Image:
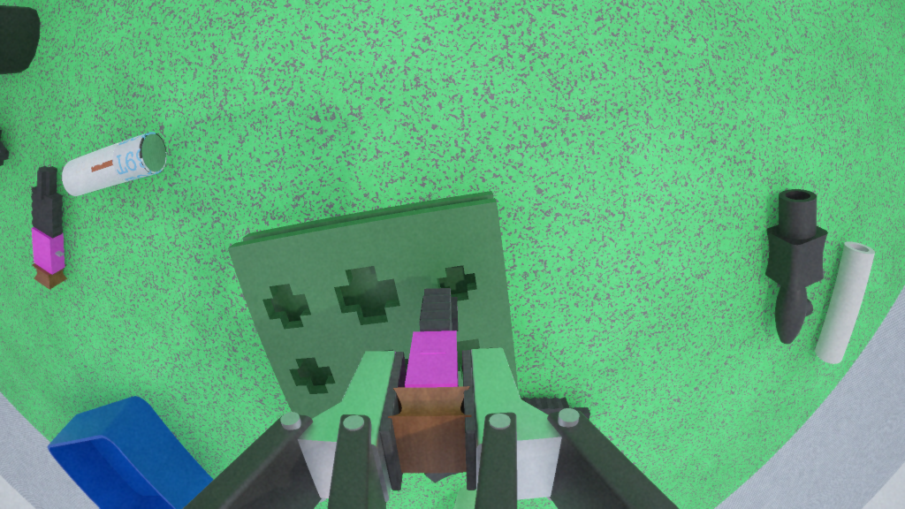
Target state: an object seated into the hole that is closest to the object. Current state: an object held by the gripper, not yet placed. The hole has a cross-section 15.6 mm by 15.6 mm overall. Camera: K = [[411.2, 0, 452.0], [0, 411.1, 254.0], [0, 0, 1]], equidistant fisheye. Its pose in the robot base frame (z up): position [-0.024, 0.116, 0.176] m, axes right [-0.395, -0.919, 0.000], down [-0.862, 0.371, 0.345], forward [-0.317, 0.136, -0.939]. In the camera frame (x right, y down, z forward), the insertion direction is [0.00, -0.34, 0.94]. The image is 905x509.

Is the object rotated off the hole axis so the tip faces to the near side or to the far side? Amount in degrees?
0°

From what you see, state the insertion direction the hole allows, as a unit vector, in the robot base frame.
[0.00, 0.00, -1.00]

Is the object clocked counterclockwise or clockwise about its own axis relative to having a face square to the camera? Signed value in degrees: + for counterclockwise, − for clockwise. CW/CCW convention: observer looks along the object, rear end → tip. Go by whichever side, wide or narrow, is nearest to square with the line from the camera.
6

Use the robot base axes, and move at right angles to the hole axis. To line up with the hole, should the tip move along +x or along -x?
+x

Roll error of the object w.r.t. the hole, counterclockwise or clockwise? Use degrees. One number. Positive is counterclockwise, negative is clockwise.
-7

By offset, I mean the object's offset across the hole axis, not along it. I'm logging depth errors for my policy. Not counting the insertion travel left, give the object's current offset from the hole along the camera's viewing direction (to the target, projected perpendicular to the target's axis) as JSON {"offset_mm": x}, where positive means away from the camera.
{"offset_mm": 5.0}

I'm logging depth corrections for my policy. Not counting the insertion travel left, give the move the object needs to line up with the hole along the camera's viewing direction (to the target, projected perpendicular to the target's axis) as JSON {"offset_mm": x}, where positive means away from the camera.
{"offset_mm": -5.0}

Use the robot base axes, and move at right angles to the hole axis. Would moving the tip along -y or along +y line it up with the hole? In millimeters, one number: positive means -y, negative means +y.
8.2

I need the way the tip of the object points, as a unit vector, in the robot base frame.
[0.00, 0.00, -1.00]

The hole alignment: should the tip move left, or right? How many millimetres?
right, 6.7 mm

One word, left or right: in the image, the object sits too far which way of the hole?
left

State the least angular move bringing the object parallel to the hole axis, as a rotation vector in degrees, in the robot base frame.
[0, 0, 0]
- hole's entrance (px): (457, 284)
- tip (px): (440, 303)
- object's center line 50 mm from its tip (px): (435, 380)
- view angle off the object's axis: 27°
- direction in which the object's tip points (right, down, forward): [0.00, -0.34, 0.94]
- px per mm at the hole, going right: 2.4
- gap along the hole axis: 7.8 mm
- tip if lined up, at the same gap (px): (457, 292)
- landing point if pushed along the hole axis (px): (440, 294)
